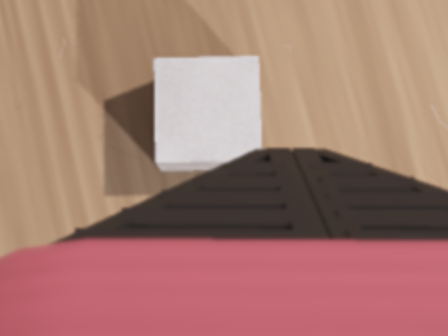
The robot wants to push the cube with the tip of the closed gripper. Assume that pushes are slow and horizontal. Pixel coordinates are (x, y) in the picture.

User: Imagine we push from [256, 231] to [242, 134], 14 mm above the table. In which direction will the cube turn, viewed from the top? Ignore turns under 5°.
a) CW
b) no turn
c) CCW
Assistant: c
